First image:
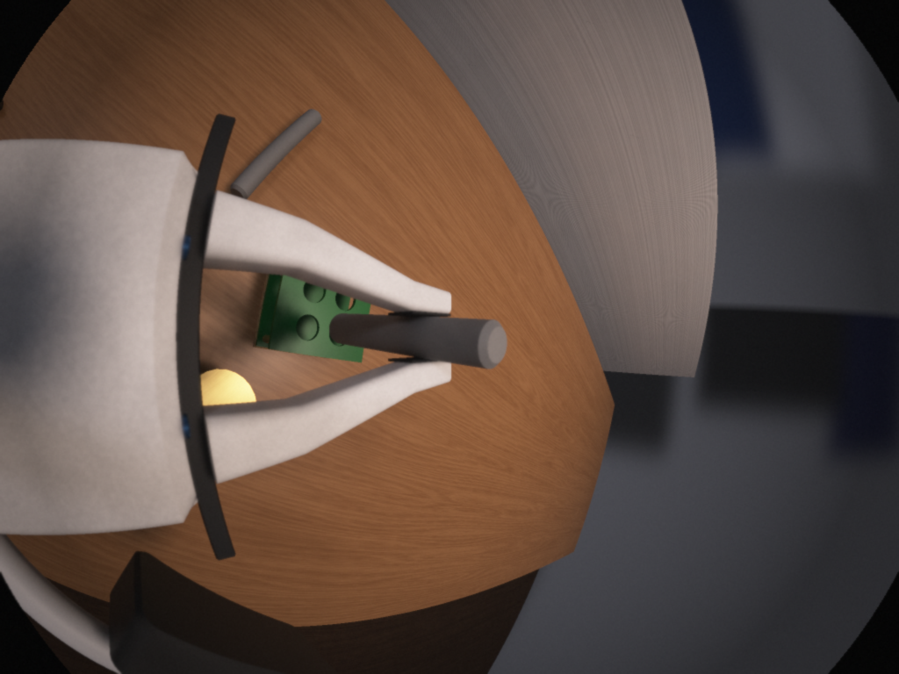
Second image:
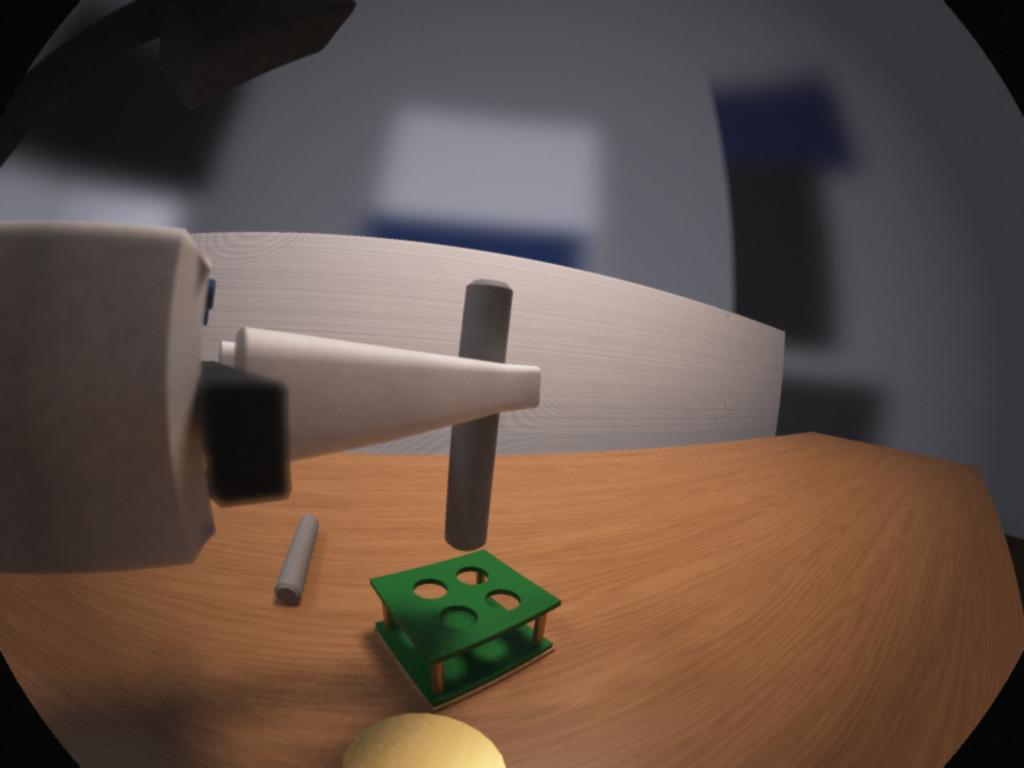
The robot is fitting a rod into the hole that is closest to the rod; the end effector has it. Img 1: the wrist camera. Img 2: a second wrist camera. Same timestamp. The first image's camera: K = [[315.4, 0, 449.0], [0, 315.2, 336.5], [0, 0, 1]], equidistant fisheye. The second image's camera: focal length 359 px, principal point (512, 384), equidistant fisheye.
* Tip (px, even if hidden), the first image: (340, 328)
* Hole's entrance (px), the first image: (307, 327)
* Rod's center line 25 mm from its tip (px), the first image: (368, 331)
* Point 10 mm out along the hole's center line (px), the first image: (315, 327)
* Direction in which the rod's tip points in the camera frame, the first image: [-0.77, -0.07, 0.64]
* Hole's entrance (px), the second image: (458, 616)
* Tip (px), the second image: (465, 543)
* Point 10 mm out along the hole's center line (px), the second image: (458, 598)
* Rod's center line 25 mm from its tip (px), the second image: (470, 480)
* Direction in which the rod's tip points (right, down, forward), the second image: [-0.11, 0.99, 0.09]
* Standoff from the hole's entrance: 35.1 mm
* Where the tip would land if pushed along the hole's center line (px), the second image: (462, 614)
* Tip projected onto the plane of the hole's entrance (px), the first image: (311, 327)
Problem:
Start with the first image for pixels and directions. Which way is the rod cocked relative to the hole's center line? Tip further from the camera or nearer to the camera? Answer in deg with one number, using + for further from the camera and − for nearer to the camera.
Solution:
0
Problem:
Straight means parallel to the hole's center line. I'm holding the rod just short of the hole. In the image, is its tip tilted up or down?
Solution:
Up
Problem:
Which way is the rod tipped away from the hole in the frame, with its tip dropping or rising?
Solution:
rising
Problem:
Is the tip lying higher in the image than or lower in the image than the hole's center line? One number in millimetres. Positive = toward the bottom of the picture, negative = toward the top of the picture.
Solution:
-0.1
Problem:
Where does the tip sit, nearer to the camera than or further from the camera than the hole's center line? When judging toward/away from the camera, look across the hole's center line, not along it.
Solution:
Further
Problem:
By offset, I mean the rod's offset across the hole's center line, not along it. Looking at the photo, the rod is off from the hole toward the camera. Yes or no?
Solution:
No
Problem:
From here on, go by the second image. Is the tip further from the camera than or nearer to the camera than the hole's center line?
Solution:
Further
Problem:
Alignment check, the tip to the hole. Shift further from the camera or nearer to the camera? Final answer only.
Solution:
Nearer
